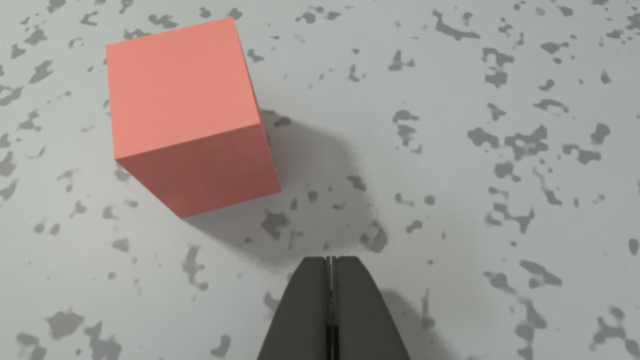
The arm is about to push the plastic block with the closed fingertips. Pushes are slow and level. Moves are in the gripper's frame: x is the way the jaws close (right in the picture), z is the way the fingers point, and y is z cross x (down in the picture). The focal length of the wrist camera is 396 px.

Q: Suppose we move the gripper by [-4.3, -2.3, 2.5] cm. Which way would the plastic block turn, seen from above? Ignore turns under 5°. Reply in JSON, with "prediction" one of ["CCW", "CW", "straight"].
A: {"prediction": "CW"}
